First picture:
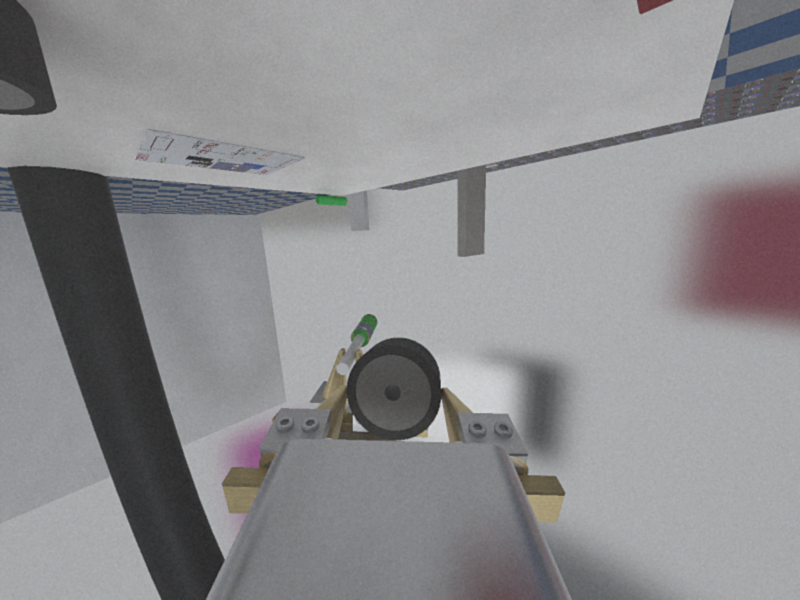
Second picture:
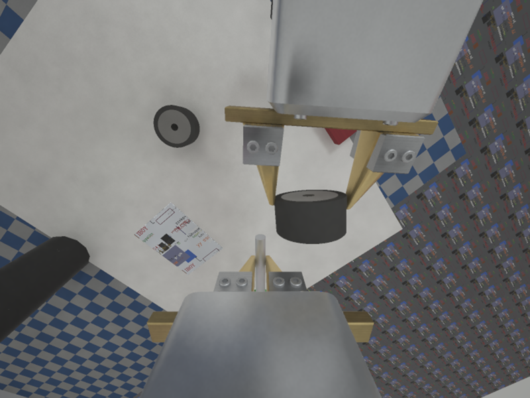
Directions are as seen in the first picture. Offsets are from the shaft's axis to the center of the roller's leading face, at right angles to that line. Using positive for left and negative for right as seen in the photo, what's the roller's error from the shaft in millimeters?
-29 mm
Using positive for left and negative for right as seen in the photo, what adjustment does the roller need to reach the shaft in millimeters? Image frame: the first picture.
+29 mm
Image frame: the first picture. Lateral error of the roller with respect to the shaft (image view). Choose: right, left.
Right
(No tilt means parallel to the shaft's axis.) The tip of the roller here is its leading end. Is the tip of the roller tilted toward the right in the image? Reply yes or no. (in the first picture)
yes
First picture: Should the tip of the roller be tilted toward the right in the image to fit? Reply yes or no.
no
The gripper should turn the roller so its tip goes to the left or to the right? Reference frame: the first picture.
So the tip goes to the left.
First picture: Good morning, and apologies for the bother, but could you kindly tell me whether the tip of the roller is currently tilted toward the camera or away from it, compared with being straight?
Away
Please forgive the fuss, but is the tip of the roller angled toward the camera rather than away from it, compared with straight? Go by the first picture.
No
